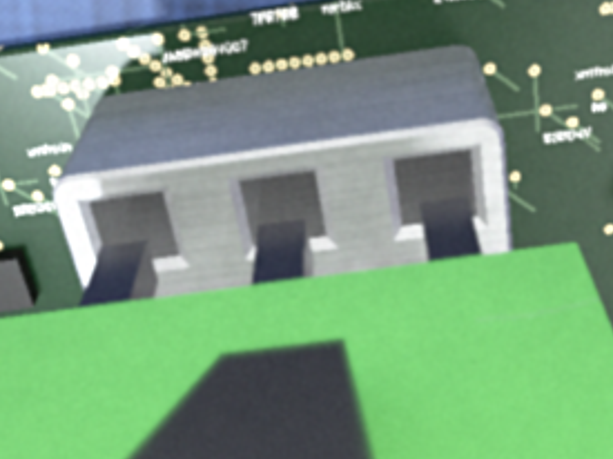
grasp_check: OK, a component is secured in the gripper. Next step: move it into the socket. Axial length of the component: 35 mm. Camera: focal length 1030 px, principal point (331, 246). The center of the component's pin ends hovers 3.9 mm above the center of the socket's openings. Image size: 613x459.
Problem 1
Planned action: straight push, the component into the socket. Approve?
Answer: Yes. It's lined up and straight, so guide it straight in.
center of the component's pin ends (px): (299, 308)
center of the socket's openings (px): (296, 277)
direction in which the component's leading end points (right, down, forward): [-0.01, -0.51, 0.86]
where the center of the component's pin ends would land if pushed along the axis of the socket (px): (300, 281)
